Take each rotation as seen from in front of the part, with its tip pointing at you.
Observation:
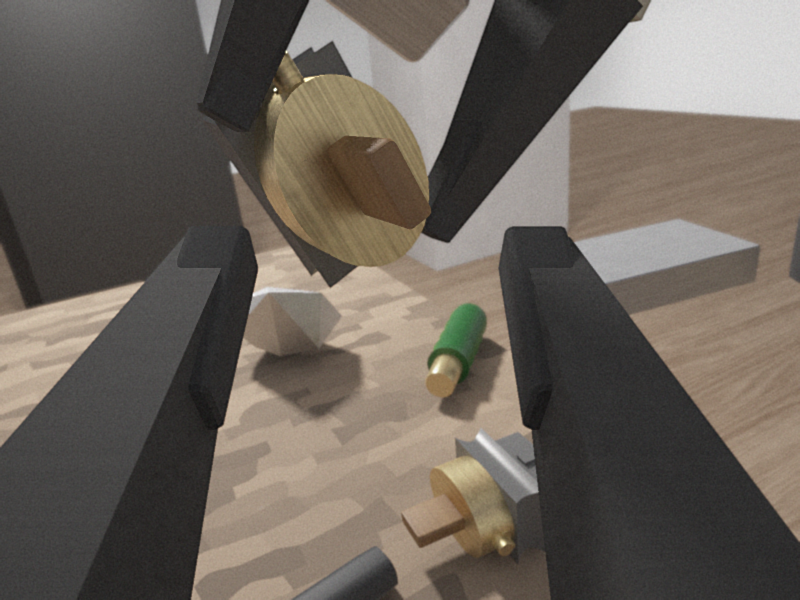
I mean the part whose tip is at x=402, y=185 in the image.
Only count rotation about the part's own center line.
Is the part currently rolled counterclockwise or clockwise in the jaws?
clockwise

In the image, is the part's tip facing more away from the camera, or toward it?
toward

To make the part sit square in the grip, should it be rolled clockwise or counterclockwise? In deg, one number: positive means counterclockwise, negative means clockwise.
29
